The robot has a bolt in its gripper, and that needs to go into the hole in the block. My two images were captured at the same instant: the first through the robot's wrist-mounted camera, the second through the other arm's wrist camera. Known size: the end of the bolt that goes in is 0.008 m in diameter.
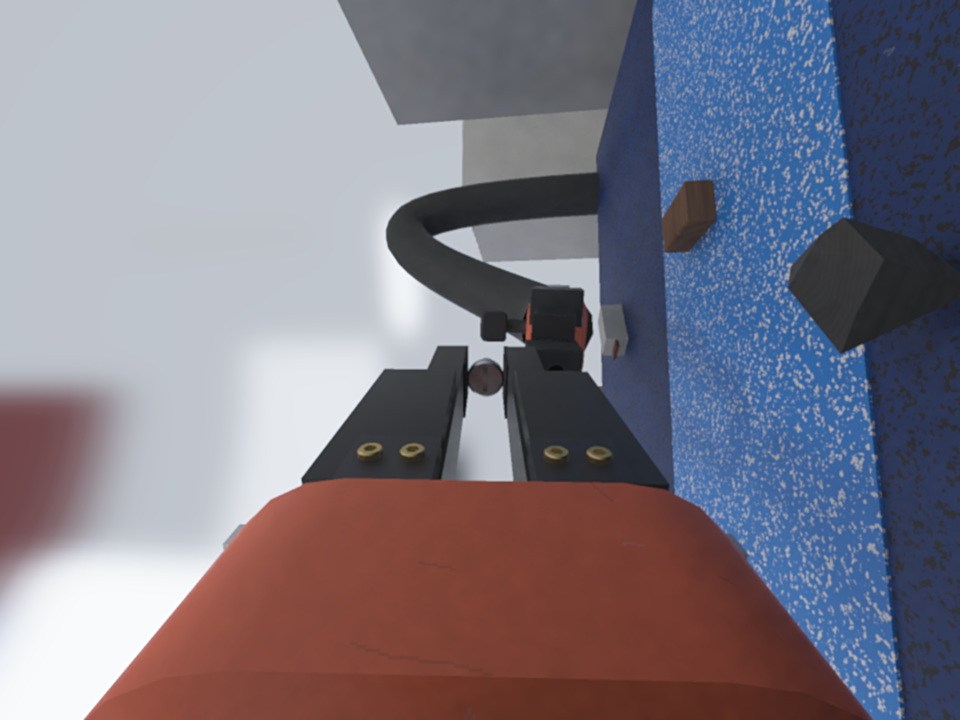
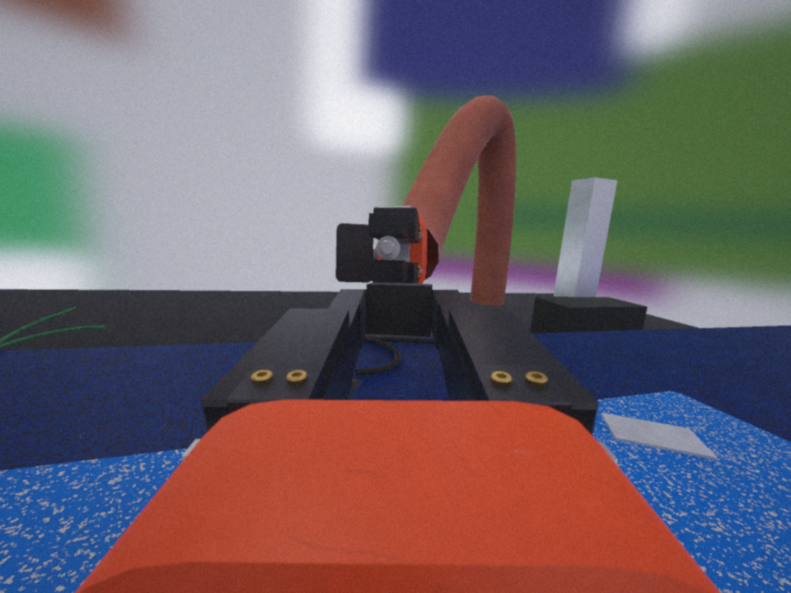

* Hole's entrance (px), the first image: (556, 373)
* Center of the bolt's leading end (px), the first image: (486, 365)
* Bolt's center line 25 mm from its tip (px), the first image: (485, 377)
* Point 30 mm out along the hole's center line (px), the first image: (567, 397)
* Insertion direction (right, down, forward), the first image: [0.02, -0.31, 0.95]
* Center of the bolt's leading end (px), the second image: (387, 247)
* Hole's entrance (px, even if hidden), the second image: (392, 306)
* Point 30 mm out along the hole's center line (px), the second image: (398, 300)
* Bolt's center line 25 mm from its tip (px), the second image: (388, 248)
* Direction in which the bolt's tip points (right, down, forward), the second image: [0.01, 0.12, -0.99]
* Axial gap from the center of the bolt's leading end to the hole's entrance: 0.6 mm
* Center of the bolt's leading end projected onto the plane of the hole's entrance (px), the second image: (387, 247)
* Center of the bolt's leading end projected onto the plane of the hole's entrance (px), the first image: (486, 364)

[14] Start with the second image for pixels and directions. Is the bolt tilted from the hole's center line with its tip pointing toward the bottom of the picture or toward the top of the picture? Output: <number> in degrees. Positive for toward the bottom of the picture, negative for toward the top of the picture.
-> 1

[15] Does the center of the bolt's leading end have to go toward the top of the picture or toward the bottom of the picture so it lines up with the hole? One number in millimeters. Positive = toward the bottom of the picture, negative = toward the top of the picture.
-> 33.7

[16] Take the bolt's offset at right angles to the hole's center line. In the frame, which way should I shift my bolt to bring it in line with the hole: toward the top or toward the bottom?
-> bottom
